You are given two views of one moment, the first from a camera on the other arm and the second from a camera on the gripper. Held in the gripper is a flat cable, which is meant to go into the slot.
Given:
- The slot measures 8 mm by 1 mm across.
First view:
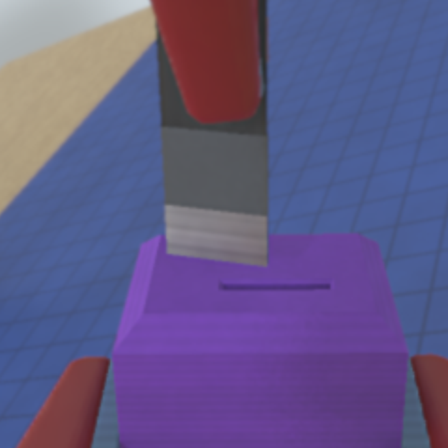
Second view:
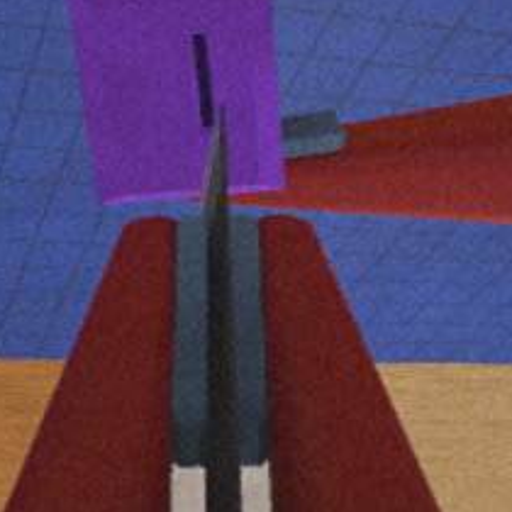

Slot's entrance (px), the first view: (276, 284)
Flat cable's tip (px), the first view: (217, 258)
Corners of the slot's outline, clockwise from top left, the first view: (223, 280), (330, 280), (331, 287), (222, 288)
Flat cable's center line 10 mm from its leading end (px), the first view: (213, 130)
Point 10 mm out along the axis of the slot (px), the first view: (277, 160)
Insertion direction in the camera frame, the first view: [0.00, 0.92, 0.39]
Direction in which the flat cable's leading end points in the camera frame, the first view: [0.00, 0.92, 0.39]
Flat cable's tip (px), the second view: (212, 148)
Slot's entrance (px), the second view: (203, 82)
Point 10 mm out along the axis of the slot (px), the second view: (204, 154)
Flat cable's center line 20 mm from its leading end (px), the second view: (217, 334)
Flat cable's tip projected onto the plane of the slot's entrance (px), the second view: (212, 132)
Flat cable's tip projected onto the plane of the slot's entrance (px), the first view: (218, 286)

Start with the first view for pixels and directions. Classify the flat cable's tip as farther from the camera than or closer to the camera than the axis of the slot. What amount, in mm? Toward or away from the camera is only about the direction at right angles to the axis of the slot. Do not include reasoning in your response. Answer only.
0.2 mm closer

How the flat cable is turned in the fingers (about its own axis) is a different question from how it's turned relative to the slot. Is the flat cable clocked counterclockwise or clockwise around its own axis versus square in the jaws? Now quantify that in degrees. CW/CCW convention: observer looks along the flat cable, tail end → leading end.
11° clockwise

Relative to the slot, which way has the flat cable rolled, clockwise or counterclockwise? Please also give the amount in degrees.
15° clockwise

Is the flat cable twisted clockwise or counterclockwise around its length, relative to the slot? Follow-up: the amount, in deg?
15° clockwise
